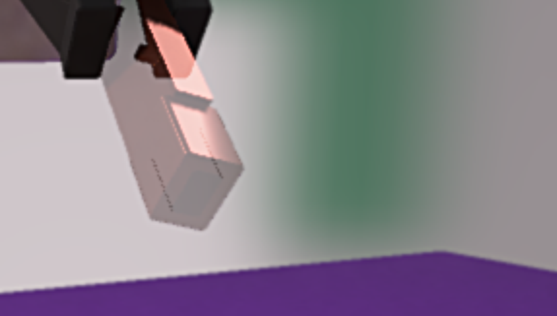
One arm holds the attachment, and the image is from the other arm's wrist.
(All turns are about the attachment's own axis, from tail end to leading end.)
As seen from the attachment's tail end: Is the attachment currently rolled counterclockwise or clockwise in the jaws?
counterclockwise
